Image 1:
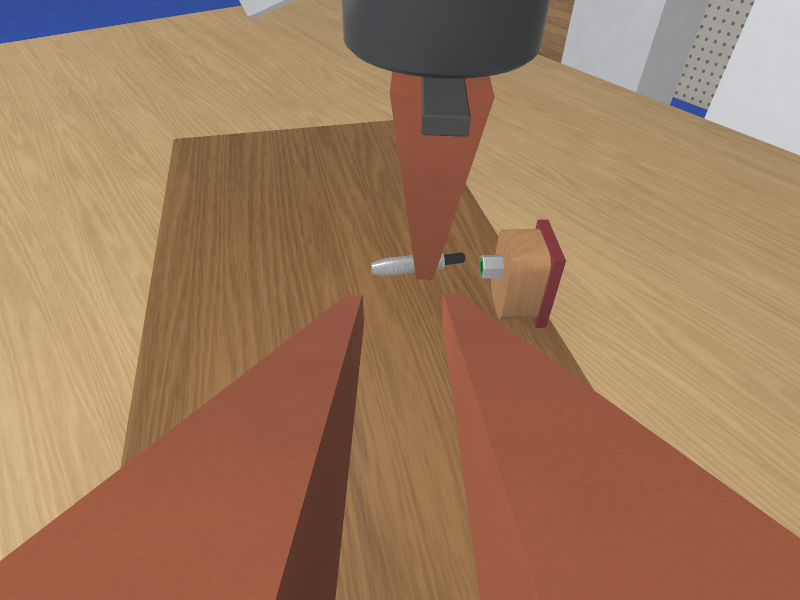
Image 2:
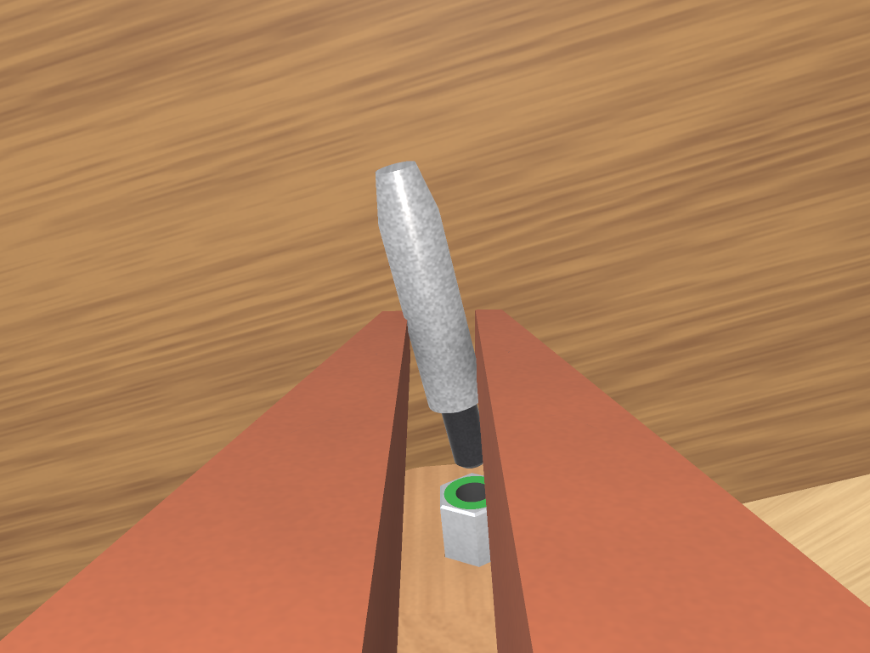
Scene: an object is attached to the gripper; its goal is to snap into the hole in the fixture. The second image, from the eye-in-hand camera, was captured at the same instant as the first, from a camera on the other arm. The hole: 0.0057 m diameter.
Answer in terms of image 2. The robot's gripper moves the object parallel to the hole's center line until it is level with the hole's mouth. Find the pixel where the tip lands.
(477, 512)
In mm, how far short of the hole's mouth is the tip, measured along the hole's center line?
9.3 mm
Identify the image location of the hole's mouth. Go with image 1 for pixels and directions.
(481, 266)
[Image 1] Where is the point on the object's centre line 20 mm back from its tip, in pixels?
(424, 262)
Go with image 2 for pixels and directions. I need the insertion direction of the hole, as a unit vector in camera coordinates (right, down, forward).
[0.09, 0.92, 0.38]
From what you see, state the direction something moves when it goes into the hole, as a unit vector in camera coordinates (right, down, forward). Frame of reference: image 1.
[1.00, -0.02, 0.04]
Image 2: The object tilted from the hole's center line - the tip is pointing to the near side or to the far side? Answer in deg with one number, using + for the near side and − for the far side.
1
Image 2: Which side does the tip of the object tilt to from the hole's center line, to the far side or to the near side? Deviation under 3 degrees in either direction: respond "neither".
neither
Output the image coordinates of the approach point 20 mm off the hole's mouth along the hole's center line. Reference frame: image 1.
(441, 267)
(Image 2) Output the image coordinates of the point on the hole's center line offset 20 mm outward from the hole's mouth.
(463, 382)
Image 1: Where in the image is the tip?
(464, 257)
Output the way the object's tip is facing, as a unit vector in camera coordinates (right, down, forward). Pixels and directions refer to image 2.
[0.24, 0.90, 0.36]
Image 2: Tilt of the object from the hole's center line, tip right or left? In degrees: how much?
9 degrees right
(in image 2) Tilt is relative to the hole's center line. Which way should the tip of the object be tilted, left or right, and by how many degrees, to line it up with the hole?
Left, 9 degrees
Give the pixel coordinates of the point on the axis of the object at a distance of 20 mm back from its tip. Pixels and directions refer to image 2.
(442, 344)
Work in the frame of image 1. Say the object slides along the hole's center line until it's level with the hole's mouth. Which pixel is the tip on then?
(482, 257)
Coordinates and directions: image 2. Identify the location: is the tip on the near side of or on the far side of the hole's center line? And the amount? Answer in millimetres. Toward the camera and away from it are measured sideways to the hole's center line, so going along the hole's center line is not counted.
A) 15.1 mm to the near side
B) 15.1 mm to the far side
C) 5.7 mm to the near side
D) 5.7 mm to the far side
C
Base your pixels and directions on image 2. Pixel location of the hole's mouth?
(473, 492)
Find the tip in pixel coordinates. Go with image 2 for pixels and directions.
(473, 461)
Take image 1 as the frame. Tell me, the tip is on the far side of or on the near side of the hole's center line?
near side
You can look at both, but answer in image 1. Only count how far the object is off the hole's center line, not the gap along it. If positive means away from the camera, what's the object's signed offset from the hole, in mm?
-3.2 mm
